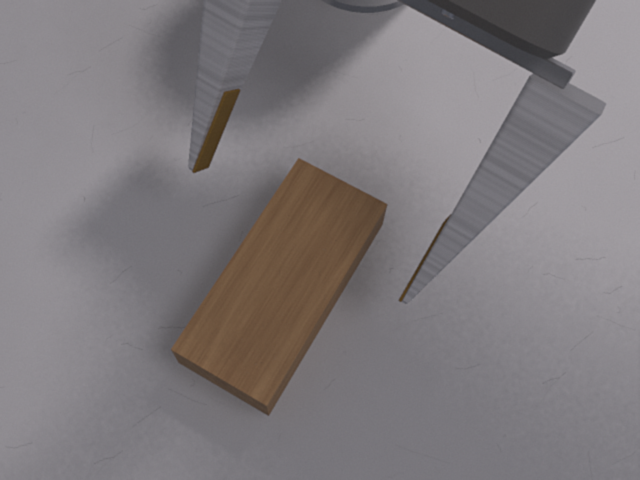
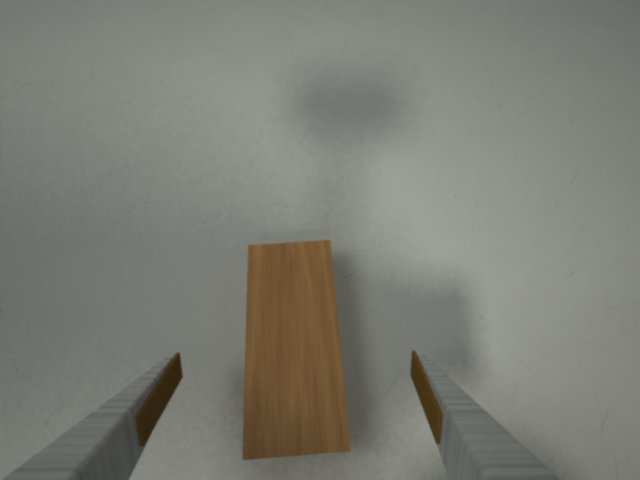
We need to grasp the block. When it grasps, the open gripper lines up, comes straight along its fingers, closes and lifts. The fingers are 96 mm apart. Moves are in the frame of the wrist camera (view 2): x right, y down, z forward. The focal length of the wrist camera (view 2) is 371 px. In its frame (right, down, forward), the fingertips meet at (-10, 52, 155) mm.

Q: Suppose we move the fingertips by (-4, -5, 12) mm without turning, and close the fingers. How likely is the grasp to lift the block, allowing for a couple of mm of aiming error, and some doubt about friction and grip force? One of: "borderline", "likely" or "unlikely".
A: borderline
